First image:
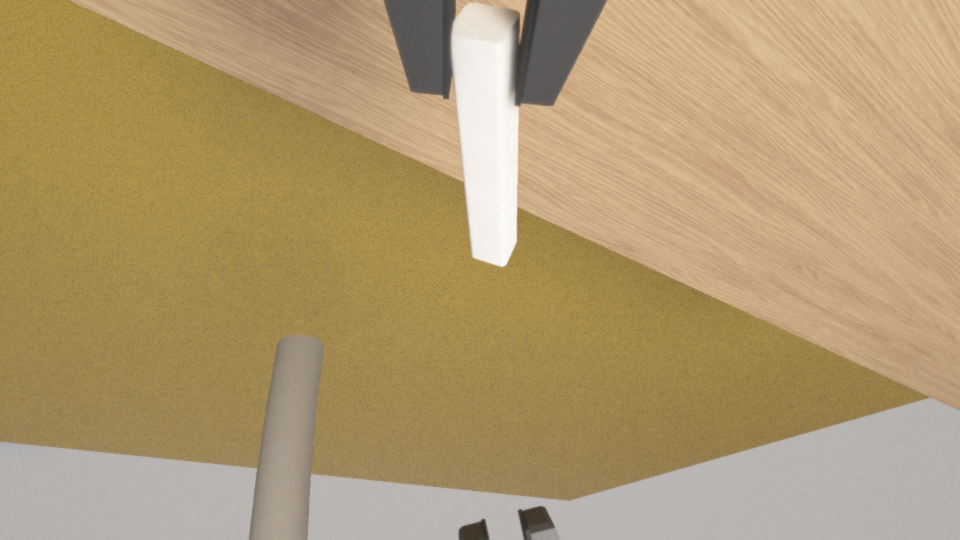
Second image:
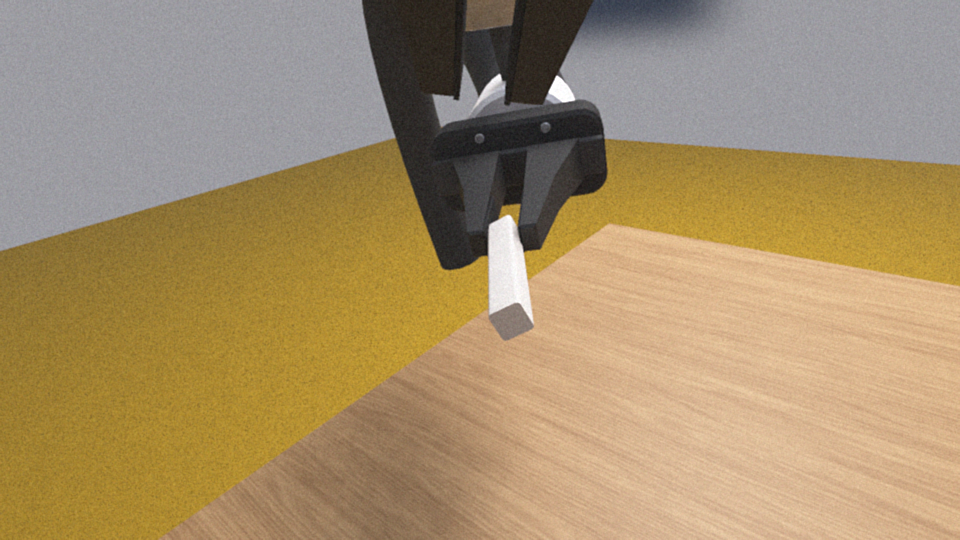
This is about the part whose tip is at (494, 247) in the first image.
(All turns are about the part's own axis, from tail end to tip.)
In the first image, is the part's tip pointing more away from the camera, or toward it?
Away
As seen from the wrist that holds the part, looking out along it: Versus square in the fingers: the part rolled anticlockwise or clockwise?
Clockwise
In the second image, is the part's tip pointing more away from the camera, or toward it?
Toward
